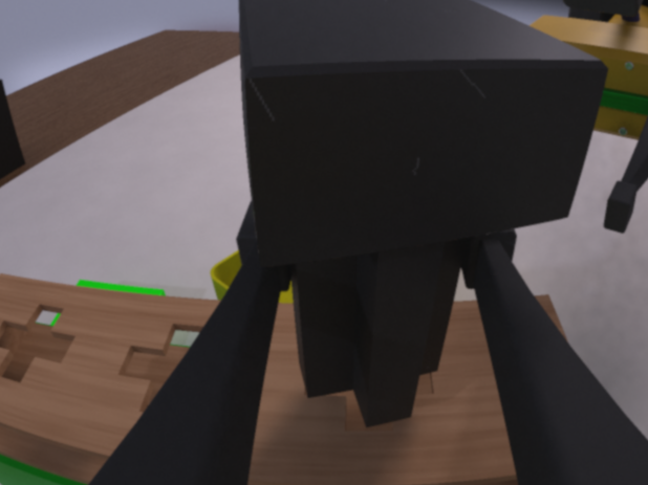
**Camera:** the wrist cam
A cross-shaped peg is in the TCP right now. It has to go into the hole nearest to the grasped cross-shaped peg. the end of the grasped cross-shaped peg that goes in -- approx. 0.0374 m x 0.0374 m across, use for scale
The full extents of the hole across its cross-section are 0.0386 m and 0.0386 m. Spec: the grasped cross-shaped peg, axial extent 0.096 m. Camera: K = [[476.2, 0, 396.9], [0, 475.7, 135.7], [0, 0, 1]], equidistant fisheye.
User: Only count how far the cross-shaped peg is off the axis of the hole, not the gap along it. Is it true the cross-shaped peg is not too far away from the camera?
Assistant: Yes

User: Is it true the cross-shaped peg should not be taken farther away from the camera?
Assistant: No

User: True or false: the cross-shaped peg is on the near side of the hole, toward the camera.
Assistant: True

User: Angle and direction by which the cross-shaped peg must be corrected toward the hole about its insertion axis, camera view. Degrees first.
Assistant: 16.2° clockwise

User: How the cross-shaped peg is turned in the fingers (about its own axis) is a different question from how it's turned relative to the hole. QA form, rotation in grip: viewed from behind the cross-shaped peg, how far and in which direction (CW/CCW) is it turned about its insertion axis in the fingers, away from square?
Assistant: 16.2° CCW

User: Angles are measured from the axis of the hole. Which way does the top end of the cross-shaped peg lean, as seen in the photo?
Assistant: Right
